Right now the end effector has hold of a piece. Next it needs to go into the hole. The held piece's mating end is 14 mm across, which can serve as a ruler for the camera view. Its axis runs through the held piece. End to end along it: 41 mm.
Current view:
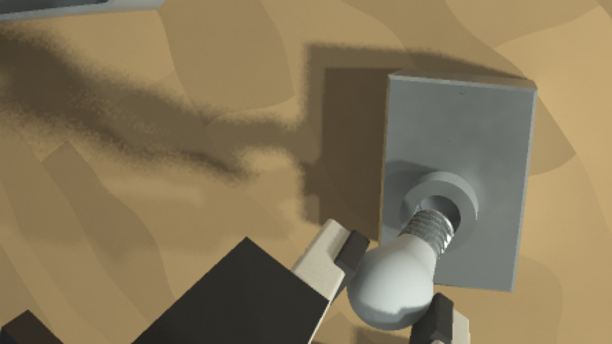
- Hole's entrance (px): x=437, y=217
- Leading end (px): x=433, y=225
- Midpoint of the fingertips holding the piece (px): x=392, y=281
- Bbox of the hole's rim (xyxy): [414, 195, 460, 239]
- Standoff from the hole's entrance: 10.7 mm
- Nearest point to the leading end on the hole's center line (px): x=433, y=228
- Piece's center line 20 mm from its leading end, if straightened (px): x=424, y=250

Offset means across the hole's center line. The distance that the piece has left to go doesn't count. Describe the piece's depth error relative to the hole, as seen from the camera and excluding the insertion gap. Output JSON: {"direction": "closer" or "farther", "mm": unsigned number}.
{"direction": "closer", "mm": 0.9}

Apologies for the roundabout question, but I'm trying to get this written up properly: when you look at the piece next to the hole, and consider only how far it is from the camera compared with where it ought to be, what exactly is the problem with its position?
It's too close to the camera

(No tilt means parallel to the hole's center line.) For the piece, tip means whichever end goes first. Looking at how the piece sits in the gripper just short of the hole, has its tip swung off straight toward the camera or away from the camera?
Its tip has swung 24° toward the camera.

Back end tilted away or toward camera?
away

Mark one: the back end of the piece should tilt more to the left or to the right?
right

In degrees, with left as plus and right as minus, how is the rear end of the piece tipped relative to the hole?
+10°
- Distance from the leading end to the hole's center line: 0.9 mm
